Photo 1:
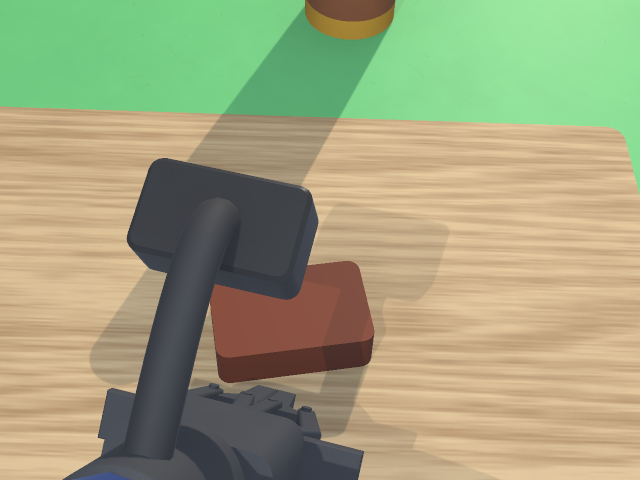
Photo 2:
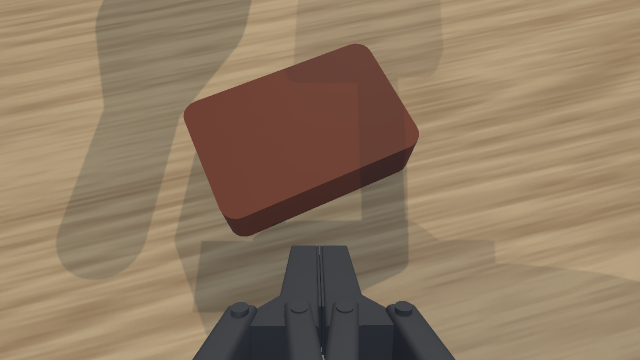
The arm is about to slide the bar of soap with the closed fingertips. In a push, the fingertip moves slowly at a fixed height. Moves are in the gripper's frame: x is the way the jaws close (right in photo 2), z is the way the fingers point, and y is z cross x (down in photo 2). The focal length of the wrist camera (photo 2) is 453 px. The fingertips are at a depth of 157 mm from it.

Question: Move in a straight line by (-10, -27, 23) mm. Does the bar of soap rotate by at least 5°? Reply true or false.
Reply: true

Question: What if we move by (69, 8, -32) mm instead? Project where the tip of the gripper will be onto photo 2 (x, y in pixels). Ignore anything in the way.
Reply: (561, 346)

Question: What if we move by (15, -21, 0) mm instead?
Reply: (363, 210)
